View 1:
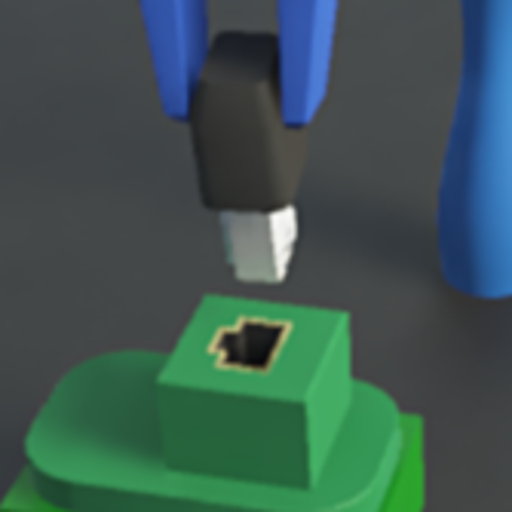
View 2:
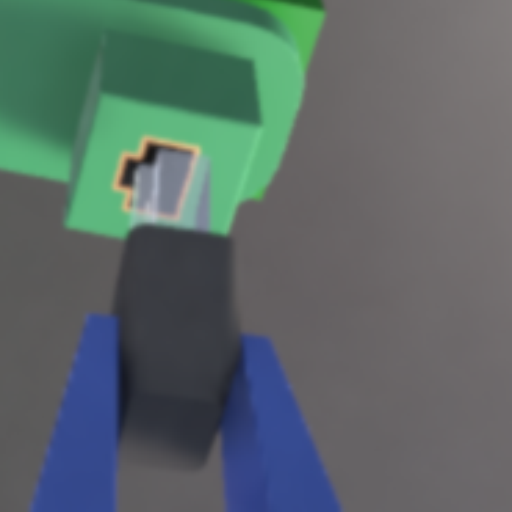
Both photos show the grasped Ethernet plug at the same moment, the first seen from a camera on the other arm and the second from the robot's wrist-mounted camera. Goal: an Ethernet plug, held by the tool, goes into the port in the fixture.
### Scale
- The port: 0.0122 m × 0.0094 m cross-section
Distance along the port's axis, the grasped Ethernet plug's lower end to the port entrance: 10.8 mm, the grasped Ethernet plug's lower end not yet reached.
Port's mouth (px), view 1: (253, 344)
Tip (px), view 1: (266, 257)
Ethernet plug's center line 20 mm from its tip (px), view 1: (252, 150)
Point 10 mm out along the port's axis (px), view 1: (249, 290)
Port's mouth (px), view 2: (161, 179)
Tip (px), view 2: (177, 183)
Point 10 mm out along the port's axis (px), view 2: (161, 226)
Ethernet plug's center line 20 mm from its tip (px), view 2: (172, 309)
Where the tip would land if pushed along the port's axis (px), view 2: (176, 133)
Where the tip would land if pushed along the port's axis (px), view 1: (270, 315)
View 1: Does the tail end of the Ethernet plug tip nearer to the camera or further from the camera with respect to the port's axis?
Nearer
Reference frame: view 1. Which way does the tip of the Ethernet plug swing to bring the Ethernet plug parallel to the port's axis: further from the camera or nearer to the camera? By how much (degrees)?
Nearer, 7 deg
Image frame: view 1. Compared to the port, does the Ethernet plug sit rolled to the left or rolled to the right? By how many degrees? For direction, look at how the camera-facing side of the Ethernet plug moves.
Right, 5 deg
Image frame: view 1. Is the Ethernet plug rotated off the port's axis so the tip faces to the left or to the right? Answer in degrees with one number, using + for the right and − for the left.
3
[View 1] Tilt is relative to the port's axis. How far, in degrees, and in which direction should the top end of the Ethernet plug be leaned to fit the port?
3° to the right
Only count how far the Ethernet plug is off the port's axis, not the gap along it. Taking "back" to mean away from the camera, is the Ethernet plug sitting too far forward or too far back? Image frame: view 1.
too far back
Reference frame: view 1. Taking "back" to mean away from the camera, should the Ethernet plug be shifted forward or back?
forward
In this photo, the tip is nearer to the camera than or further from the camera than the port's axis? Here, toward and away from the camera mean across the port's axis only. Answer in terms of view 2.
Nearer
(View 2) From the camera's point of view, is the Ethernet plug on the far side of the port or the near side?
The near side
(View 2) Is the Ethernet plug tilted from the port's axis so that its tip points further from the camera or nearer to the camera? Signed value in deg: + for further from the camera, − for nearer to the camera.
-7
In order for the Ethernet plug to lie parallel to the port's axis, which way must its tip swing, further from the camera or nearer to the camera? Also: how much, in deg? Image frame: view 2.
Further, 7 deg
